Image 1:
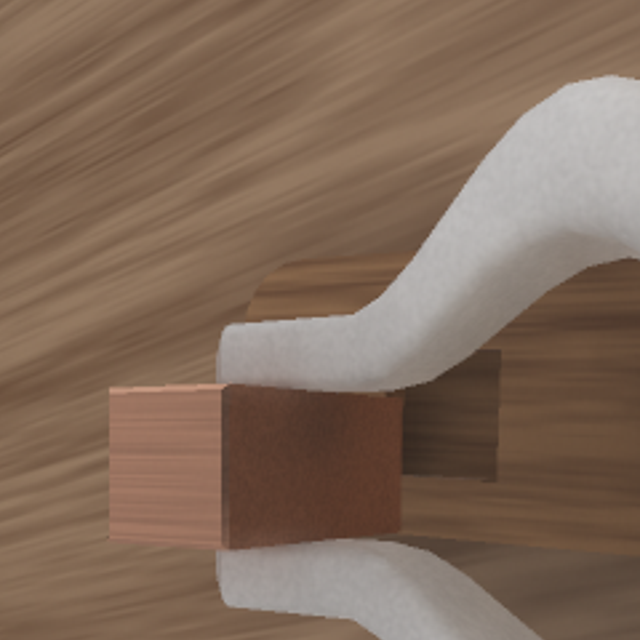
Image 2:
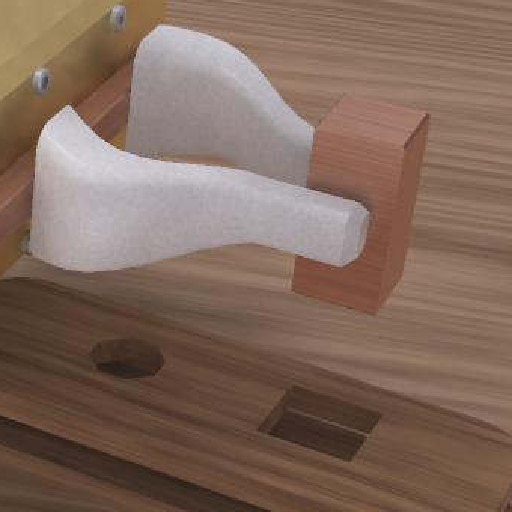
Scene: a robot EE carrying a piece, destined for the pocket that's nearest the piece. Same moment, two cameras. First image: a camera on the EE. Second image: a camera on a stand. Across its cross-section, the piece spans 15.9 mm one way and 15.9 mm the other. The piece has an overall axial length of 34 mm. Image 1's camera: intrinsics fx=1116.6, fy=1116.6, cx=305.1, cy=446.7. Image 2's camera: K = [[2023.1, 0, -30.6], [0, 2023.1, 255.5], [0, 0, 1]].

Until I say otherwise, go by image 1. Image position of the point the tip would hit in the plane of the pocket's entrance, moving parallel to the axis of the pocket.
x=445, y=462
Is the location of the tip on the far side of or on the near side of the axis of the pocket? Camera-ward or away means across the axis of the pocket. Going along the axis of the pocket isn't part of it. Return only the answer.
near side
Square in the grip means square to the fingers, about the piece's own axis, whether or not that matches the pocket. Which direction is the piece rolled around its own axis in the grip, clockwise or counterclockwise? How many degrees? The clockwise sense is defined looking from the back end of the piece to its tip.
0 degrees
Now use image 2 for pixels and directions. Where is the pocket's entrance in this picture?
x=320, y=422
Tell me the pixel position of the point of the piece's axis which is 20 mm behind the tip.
x=362, y=188
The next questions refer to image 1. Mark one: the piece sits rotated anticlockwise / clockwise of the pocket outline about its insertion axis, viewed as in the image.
anticlockwise
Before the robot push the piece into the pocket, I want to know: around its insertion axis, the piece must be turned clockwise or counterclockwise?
Clockwise
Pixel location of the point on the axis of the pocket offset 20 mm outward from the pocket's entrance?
x=366, y=410
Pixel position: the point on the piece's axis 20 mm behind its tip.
x=248, y=465
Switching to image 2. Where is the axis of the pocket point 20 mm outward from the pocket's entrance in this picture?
x=334, y=330
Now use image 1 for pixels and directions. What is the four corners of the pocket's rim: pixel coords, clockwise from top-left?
x=387, y=351, x=501, y=349, x=496, y=481, x=383, y=474
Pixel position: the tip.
x=347, y=464
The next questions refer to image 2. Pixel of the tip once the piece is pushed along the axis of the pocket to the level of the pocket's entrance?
x=327, y=402
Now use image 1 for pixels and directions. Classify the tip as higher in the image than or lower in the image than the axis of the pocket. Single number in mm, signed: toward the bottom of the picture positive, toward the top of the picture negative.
7
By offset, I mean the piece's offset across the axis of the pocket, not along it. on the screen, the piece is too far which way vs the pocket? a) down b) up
a
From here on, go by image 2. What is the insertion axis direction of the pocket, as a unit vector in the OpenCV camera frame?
[-0.05, 0.86, 0.50]
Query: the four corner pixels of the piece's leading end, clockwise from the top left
x=320, y=256, x=398, y=278, x=373, y=315, x=294, y=292
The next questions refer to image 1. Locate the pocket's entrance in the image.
x=440, y=414
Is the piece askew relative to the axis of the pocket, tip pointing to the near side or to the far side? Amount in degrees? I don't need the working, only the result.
0 degrees
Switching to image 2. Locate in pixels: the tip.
x=346, y=285
